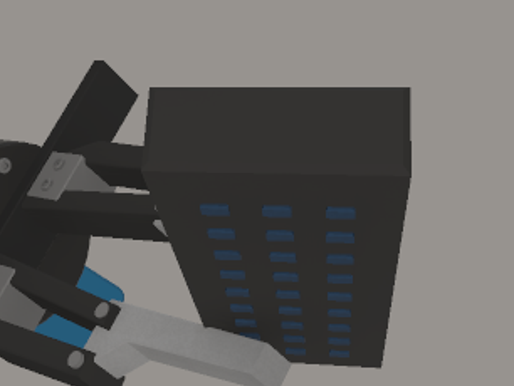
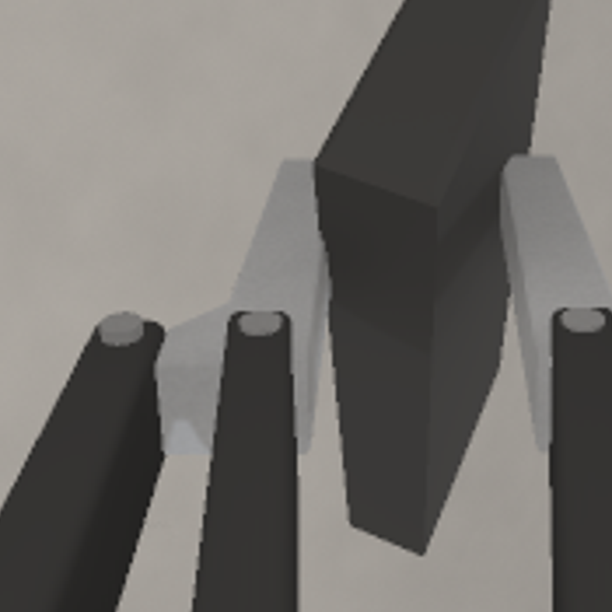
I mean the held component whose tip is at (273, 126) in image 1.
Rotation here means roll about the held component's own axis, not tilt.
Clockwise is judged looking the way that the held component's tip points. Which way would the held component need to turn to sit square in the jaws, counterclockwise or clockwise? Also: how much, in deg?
23 degrees counterclockwise
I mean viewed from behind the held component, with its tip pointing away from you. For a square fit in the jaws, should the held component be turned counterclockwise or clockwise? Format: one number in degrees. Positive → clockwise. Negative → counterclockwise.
-23
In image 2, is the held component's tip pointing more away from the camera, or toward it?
away
